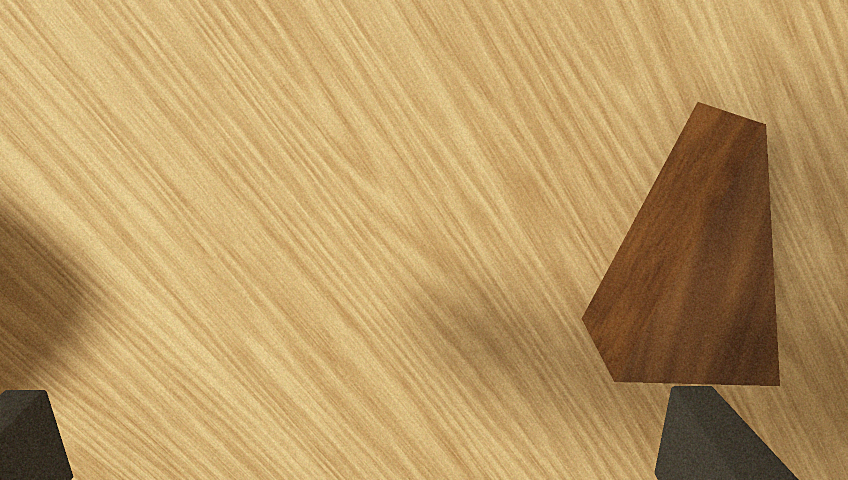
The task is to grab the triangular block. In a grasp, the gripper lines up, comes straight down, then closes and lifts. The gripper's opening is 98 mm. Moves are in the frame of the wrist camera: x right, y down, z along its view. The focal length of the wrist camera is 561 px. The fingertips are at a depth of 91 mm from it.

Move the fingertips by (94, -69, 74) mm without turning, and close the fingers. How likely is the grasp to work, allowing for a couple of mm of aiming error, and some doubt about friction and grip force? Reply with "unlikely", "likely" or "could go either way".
likely
